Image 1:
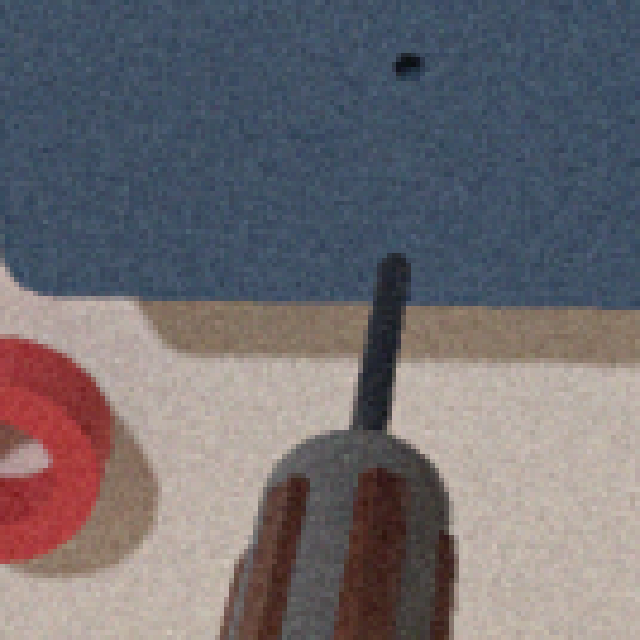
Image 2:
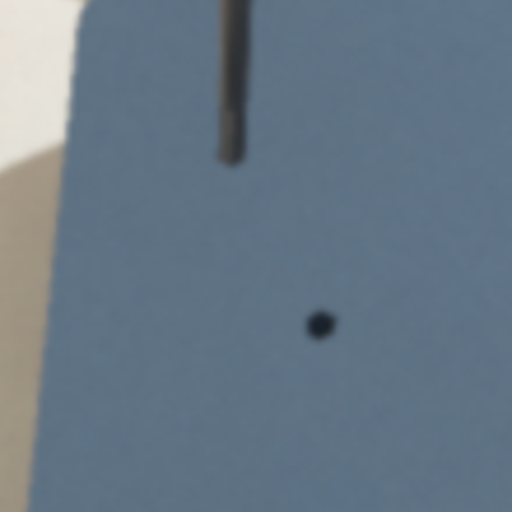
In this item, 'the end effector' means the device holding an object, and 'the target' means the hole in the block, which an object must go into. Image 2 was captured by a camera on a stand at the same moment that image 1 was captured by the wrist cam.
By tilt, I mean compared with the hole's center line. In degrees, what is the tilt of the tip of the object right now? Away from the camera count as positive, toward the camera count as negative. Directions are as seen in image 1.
+7°
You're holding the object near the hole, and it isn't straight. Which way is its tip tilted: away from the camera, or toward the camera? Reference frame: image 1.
away
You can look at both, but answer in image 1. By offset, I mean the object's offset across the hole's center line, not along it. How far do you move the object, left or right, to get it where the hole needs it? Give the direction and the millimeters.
1 mm left
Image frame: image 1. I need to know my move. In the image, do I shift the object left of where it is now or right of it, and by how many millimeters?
Left of it, 1 mm
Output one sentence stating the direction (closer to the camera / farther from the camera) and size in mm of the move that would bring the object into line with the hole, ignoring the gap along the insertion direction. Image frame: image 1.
Move it 5 mm closer to the camera.
